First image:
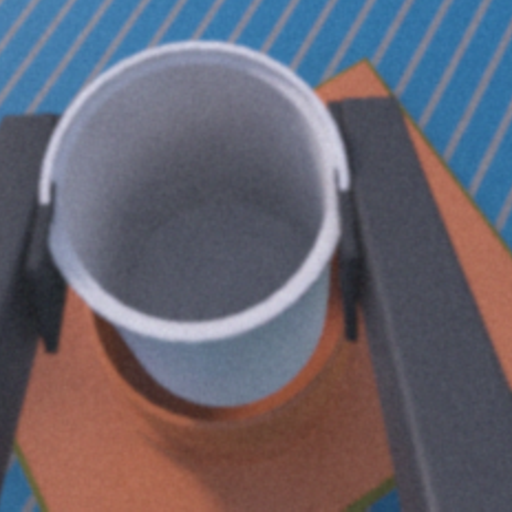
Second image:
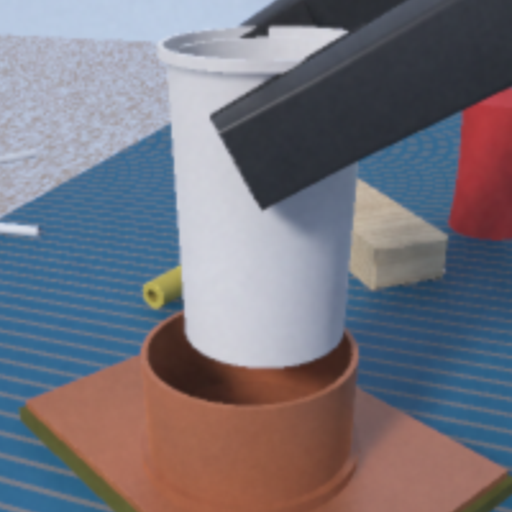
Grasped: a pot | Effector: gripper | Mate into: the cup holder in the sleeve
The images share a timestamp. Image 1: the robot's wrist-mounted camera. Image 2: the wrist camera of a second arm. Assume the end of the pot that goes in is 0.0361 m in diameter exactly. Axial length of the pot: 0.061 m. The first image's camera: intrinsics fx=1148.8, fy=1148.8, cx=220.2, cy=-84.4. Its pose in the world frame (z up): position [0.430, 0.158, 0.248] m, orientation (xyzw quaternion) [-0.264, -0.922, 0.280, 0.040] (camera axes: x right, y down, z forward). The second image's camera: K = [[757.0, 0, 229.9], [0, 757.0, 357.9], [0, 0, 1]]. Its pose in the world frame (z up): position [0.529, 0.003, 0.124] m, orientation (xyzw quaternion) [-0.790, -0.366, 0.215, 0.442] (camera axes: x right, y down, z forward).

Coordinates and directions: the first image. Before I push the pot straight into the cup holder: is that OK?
Yes. It's lined up and straight, so push it straight in.
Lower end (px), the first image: (224, 297)
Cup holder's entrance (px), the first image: (218, 282)
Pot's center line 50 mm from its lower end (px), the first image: (200, 206)
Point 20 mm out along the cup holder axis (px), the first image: (209, 250)
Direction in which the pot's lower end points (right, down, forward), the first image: [0.07, 0.54, 0.84]
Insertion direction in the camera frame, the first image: [0.07, 0.54, 0.84]
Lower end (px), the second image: (264, 326)
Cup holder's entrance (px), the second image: (249, 347)
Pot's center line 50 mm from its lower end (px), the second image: (266, 101)
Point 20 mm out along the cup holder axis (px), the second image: (248, 267)
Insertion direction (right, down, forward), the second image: [0.02, 0.86, 0.52]
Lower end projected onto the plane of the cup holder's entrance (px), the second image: (264, 342)
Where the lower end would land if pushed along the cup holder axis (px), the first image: (226, 303)

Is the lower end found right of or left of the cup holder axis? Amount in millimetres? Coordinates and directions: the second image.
Right, 3.4 mm

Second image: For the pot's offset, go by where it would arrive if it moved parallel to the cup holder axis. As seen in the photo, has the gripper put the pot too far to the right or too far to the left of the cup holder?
It has put it too far to the right.
